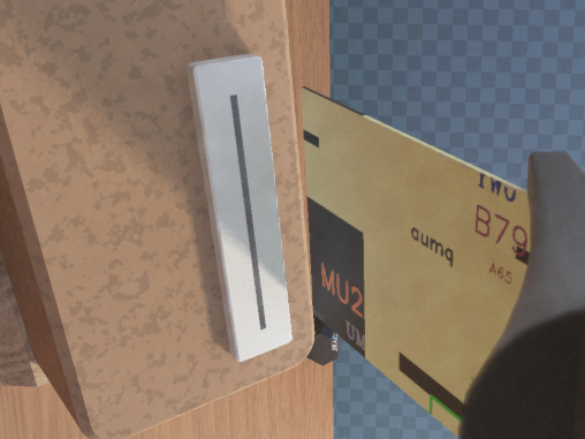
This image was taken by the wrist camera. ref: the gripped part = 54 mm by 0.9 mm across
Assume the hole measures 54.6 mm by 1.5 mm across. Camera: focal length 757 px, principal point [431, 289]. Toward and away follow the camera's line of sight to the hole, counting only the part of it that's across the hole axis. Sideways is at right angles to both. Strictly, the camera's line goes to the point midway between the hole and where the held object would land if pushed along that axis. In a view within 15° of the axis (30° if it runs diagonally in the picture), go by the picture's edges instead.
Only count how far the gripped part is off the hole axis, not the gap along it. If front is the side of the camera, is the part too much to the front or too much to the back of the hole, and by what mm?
Too much to the back, 8.6 mm.
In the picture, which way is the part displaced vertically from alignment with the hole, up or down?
Up
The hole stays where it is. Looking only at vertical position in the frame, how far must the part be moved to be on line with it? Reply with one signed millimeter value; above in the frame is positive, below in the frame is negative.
-9.2 mm
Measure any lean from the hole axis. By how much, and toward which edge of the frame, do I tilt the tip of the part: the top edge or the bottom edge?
2° toward the bottom edge
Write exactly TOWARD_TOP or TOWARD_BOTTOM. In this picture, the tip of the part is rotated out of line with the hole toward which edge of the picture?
TOWARD_TOP
